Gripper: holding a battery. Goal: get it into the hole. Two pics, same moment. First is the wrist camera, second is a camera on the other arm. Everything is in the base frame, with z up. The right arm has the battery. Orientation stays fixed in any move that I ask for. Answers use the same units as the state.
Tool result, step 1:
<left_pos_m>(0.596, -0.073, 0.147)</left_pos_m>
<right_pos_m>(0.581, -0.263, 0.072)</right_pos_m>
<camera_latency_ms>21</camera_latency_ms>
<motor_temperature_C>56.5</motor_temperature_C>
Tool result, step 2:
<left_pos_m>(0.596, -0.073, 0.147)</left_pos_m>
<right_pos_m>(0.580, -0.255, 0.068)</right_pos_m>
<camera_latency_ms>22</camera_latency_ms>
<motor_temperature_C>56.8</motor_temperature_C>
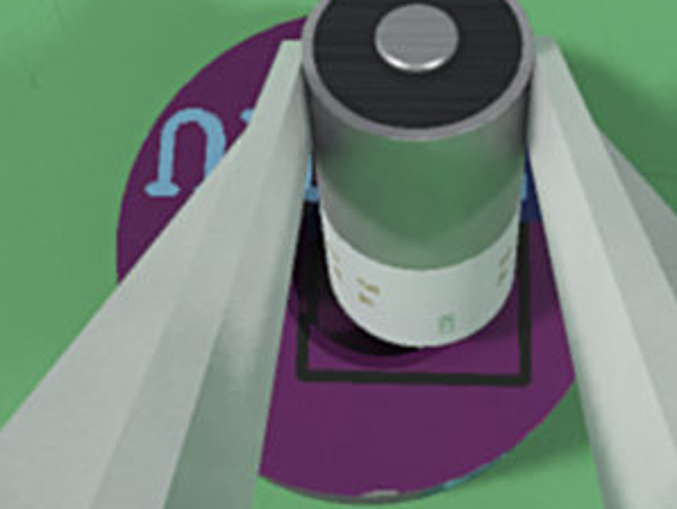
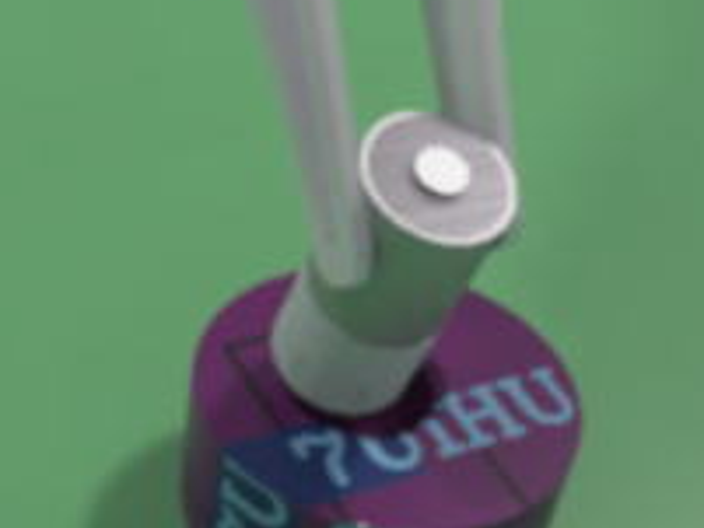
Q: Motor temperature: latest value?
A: 56.8 C
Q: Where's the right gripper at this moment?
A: (0.580, -0.255, 0.068)
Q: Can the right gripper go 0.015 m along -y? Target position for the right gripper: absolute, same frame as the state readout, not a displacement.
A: (0.580, -0.270, 0.068)
